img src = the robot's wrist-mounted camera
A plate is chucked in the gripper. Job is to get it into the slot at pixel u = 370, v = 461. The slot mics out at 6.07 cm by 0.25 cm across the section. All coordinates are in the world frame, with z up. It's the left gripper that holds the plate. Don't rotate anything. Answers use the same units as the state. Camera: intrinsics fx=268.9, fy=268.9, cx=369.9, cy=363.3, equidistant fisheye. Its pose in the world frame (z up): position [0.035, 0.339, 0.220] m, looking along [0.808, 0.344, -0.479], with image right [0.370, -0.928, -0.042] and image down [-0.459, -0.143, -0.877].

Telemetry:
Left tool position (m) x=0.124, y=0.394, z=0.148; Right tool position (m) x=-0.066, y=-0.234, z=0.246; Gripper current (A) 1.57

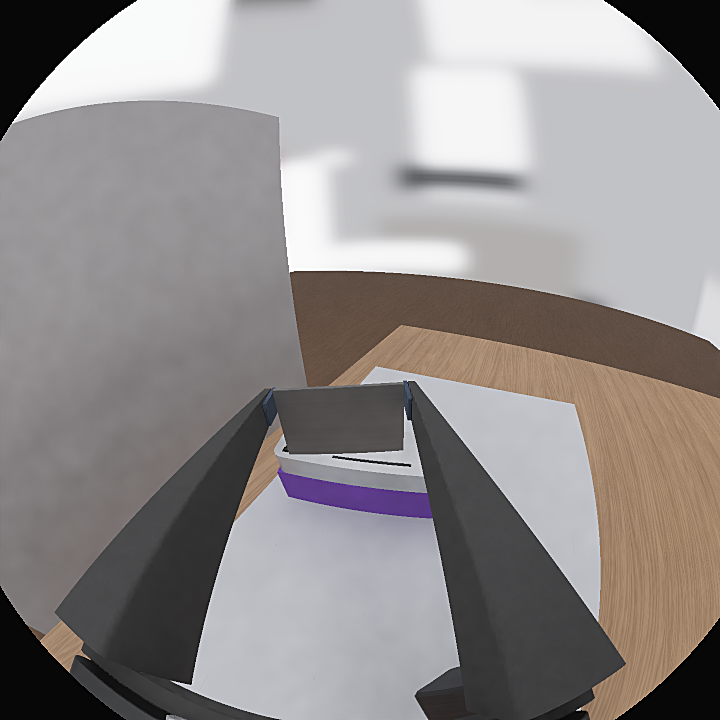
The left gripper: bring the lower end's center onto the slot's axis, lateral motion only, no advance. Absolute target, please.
x=0.164, y=0.398, z=0.148
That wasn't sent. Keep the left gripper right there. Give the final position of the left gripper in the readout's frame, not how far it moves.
x=0.124, y=0.394, z=0.148
